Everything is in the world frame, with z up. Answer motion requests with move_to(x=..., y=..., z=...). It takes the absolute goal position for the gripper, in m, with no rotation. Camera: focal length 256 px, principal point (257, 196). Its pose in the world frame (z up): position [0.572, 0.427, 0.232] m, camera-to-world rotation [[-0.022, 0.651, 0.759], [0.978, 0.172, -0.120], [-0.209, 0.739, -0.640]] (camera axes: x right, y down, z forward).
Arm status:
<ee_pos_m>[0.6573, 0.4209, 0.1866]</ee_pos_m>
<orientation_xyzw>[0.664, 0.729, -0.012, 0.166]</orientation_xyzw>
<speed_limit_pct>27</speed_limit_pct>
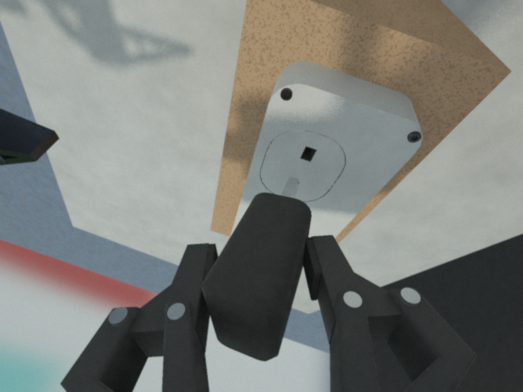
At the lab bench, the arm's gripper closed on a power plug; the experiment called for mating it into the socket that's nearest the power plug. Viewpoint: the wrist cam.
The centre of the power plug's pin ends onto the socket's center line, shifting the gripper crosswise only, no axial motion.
move_to(x=0.6515, y=0.4219, z=0.1866)
